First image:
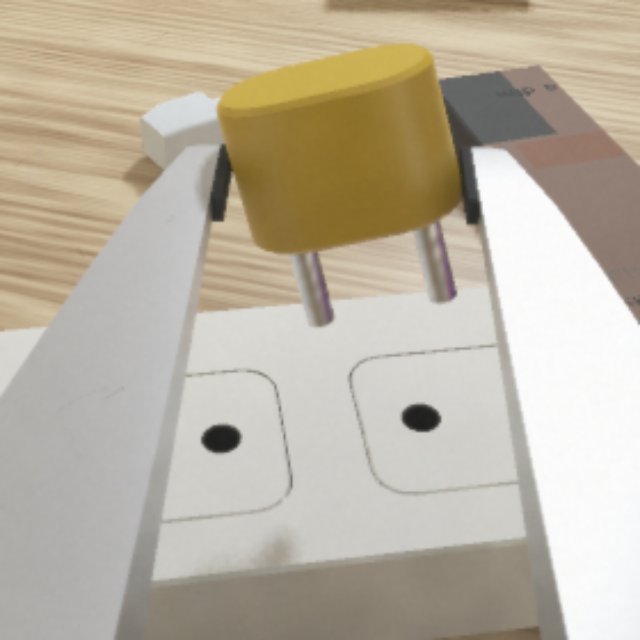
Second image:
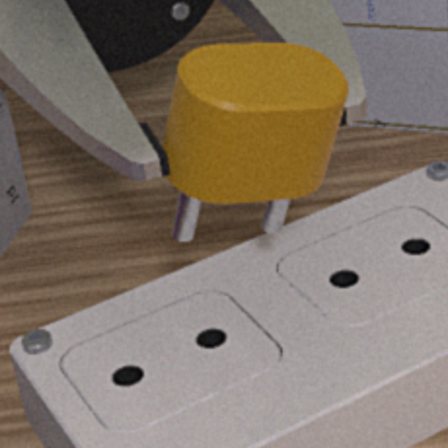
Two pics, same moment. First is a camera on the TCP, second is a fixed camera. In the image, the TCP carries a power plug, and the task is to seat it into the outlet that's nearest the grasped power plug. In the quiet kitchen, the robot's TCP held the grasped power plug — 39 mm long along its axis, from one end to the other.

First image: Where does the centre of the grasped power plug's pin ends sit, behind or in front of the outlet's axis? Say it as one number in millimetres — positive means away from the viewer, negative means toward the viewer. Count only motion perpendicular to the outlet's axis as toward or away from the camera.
-4.7
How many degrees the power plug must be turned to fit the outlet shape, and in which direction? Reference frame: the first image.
10° counterclockwise
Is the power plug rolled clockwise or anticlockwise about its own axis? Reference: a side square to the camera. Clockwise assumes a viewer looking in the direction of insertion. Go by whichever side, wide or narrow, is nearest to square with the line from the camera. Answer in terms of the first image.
clockwise
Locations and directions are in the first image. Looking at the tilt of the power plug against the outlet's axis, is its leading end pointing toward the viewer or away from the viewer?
toward
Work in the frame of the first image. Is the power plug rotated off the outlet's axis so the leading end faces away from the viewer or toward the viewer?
toward
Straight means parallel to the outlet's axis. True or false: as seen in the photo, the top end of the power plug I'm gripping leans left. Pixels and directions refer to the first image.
True
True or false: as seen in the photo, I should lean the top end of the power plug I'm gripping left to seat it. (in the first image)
False
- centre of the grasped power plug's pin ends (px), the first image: (382, 311)
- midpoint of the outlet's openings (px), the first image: (477, 411)
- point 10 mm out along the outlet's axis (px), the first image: (481, 365)
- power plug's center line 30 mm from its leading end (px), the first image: (336, 130)
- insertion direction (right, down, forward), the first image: [0.01, 0.88, 0.47]
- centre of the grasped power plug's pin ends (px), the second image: (226, 232)
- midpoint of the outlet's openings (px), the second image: (170, 356)
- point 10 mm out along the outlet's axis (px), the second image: (163, 317)
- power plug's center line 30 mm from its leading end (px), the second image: (256, 110)
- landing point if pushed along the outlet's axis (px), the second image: (239, 324)
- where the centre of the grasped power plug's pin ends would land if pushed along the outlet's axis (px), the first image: (379, 423)
